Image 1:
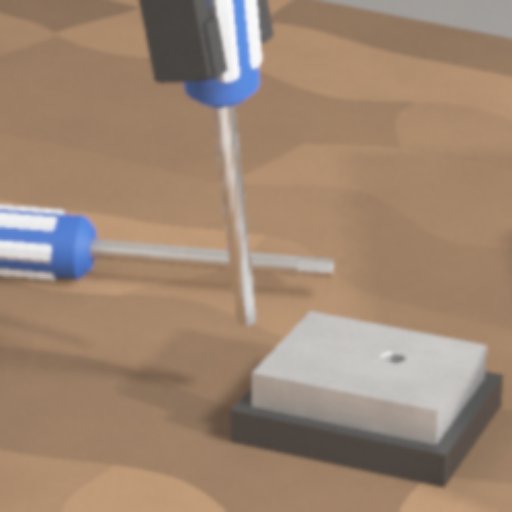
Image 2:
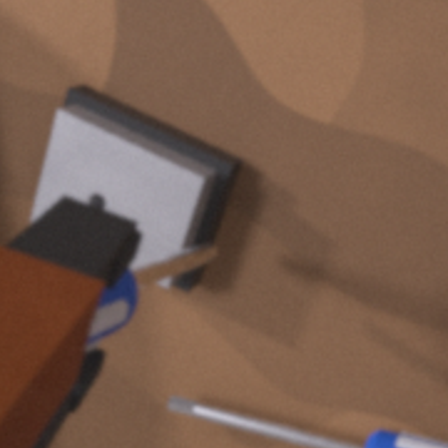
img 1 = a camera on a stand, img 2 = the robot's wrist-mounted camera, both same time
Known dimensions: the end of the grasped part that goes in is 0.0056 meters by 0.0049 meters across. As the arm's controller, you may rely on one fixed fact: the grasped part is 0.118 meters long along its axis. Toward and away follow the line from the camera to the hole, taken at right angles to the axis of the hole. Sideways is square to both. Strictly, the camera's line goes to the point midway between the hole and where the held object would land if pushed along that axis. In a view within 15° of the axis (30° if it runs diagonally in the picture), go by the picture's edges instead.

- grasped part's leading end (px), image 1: (246, 320)
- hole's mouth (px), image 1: (393, 357)
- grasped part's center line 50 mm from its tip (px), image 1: (230, 165)
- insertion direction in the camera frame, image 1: [-0.05, 0.95, 0.32]
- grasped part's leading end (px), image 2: (209, 251)
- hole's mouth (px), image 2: (97, 202)
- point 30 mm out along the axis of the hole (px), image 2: (38, 230)
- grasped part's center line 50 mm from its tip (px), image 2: (143, 275)
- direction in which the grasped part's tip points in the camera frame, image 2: [0.10, -0.11, 0.99]
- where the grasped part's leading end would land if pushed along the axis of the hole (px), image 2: (214, 247)
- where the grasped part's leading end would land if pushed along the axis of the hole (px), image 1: (245, 334)

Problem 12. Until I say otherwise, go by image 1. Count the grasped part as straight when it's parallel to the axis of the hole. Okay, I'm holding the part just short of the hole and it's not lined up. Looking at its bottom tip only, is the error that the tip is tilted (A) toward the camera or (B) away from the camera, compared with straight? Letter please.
B

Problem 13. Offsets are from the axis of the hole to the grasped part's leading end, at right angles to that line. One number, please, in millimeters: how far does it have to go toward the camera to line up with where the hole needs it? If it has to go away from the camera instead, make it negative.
+11 mm

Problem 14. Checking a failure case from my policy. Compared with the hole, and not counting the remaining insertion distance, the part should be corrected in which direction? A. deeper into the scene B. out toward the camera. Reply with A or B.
B

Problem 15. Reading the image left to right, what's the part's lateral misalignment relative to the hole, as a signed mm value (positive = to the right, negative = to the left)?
-39 mm

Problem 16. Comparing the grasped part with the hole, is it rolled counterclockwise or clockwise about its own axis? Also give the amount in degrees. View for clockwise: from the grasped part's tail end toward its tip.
Unclear from this view: probably between 7° clockwise and 27° counterclockwise. I'd look again from closer, or from another side.

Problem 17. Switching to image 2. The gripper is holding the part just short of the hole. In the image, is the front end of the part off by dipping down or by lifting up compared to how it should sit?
down

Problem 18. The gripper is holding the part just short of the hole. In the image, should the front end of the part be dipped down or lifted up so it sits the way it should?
up
